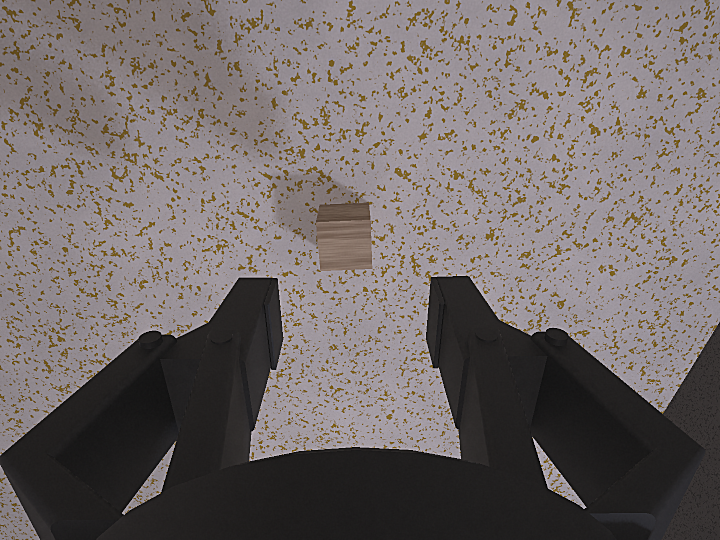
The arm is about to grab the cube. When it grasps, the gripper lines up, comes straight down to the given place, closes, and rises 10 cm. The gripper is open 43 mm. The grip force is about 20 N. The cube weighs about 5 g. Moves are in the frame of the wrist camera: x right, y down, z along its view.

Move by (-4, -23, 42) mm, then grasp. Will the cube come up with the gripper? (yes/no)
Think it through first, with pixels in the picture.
Open fingertips: (289, 240) and (401, 240)
Their height above the table: 16 mm
Way in: clear.
The fingers overlap it by 4 mm from their tips.
Width at the pads: 20 mm
Once gripped, the pads press on it head-on.
Weight: about 5 g
Center of mass: (345, 236), 1 mm horizontally from the middle of where it's gripped
The pads can hold that.
Answer: yes
